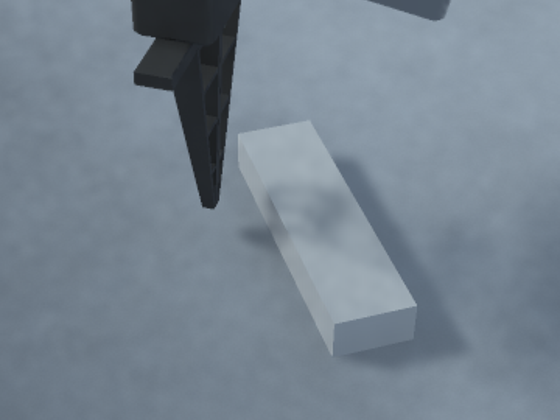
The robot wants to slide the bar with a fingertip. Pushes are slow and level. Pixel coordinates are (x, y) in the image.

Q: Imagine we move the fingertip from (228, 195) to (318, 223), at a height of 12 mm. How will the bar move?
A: It slides, and turns clockwise by about 15° (seen from above).
